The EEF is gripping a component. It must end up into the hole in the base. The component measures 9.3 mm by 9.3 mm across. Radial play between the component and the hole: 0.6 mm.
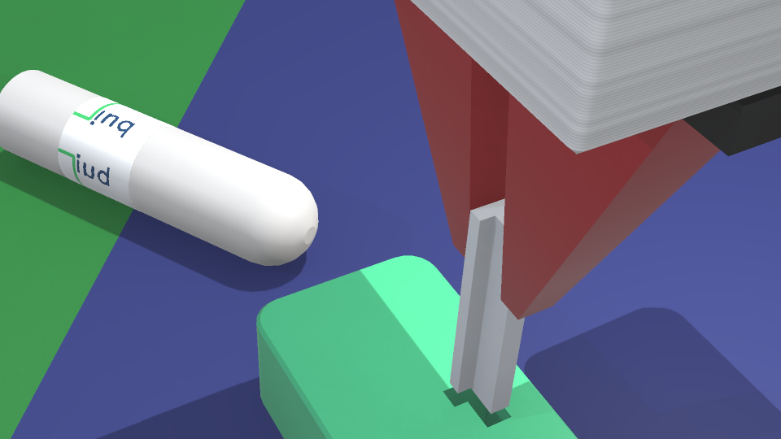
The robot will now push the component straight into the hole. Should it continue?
Yes. It's lined up and straight, so guide it straight in.
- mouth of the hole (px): (483, 401)
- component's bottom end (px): (485, 391)
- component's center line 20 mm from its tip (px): (497, 313)
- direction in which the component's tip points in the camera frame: [-0.04, 0.75, 0.66]
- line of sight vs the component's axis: 40.7 deg
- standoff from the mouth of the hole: 2.9 mm
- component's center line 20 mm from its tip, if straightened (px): (497, 313)
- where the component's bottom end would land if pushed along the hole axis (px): (484, 402)
